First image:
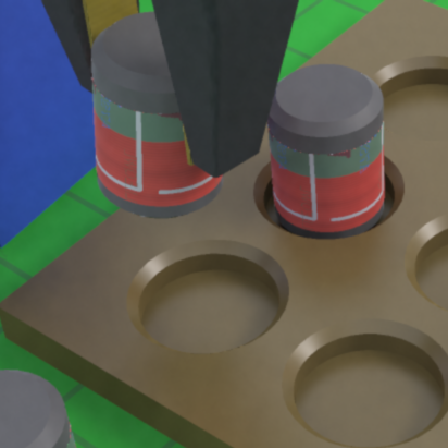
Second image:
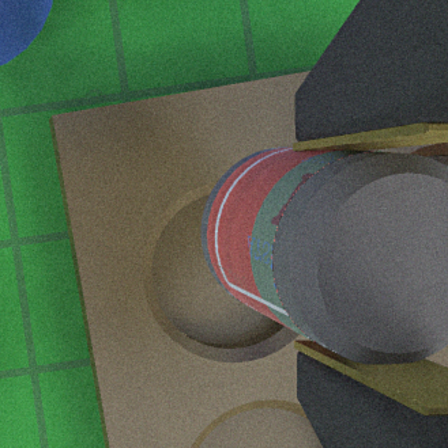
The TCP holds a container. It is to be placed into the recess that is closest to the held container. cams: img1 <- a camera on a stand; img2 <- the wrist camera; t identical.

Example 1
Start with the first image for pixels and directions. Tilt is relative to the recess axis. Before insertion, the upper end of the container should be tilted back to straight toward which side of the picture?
Left

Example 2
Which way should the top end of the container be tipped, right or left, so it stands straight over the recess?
It should be tipped left.

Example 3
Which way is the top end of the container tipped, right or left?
It's tipped right.

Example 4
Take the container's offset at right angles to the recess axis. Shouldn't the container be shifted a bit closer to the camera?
Yes

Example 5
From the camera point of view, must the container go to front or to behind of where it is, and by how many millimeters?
To front, 6.4 mm

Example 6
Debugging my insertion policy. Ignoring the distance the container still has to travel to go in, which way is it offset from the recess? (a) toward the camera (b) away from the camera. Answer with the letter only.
b

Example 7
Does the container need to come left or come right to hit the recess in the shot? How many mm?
Right, 5.7 mm
